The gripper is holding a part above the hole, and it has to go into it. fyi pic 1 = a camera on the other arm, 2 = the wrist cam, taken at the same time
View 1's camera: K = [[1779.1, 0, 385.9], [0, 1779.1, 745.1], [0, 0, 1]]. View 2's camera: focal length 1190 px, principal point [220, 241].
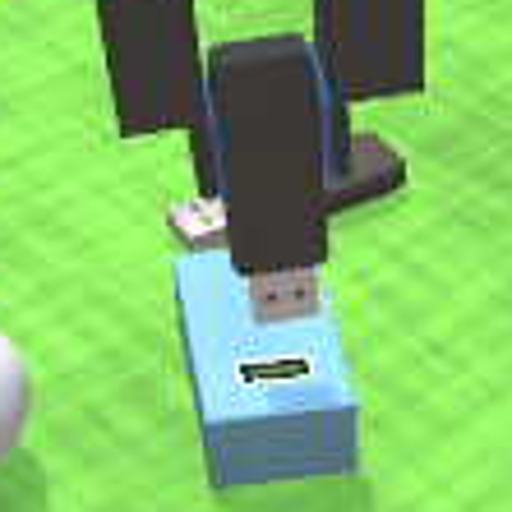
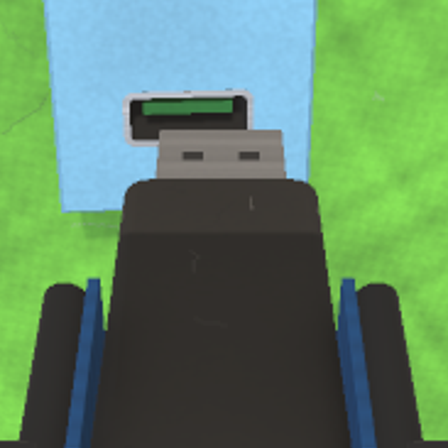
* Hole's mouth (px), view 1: [274, 370]
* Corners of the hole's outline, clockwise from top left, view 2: [129, 98], [247, 95], [246, 137], [131, 141]
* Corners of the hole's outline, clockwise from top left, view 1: [239, 365], [305, 357], [310, 375], [243, 383]
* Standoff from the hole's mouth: 11.0 mm
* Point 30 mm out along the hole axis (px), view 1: [270, 235]
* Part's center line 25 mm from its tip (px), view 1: [273, 197]
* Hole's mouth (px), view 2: [188, 118]
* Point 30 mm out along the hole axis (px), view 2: [204, 277]
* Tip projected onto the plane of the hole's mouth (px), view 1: [287, 360]
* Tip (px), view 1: [286, 313]

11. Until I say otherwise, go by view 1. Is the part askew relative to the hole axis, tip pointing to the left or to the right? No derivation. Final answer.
Right

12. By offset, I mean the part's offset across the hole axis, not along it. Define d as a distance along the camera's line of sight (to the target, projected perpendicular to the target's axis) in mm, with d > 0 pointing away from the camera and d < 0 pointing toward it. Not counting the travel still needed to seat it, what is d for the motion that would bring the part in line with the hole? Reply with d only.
-2.6

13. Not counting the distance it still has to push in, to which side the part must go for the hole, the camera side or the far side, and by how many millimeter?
To the camera side, 2.6 mm.
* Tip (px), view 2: [220, 148]
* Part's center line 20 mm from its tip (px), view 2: [220, 259]
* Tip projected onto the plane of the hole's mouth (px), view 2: [213, 99]
